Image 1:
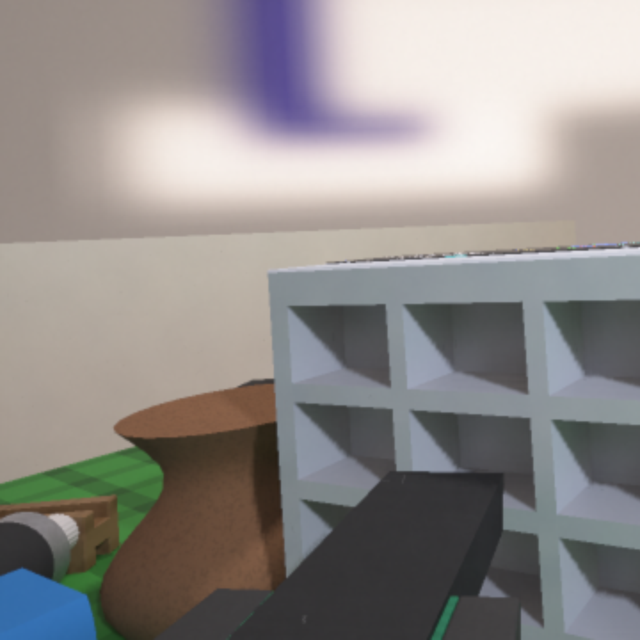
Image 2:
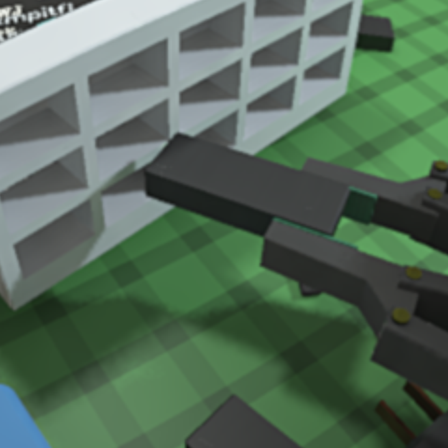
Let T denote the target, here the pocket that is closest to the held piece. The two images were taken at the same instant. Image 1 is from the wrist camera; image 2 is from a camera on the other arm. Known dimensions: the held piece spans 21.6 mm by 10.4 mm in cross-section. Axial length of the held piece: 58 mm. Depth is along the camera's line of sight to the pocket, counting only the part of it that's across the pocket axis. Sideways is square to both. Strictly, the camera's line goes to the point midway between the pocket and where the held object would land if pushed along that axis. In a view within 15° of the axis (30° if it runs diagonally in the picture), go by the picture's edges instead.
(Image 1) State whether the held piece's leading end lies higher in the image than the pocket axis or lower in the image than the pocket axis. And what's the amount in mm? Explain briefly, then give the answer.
Tip at (447, 498), pocket at (469, 458)
Gap along the axis ≈ 10.4 mm
Pushed straight in, it lands at (477, 478)
Its miss has a component of 20.8 px down in the image
Scale that way ≈ 5.07 px/mm
Offset = 20.8 / 5.07 = 4.1 mm
So: lower, 4.1 mm
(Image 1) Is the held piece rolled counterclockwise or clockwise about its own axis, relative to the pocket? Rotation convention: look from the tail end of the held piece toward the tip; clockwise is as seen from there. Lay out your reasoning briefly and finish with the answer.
Across its tip, its midline runs from (395, 497) to (500, 499)
Matched to the pocket, that would run from (395, 500) to (499, 496)
So it's rolled about 3° clockwise
So: clockwise
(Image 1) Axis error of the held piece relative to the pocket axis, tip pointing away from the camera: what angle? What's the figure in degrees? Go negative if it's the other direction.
19
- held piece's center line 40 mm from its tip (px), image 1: (370, 619)
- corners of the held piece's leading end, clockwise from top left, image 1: (395, 473), (500, 475), (500, 523), (394, 520)
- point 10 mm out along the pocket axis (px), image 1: (440, 476)
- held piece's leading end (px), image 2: (159, 162)
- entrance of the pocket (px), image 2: (134, 139)
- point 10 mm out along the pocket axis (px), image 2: (154, 155)
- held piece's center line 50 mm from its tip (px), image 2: (312, 213)
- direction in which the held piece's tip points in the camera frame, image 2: [-0.88, -0.31, 0.37]
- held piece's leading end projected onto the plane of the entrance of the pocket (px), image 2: (138, 146)
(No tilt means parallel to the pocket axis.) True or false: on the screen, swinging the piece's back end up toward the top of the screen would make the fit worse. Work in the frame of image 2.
True
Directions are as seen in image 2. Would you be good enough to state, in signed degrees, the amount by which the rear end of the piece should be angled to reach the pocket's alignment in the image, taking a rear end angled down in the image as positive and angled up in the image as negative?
+18°
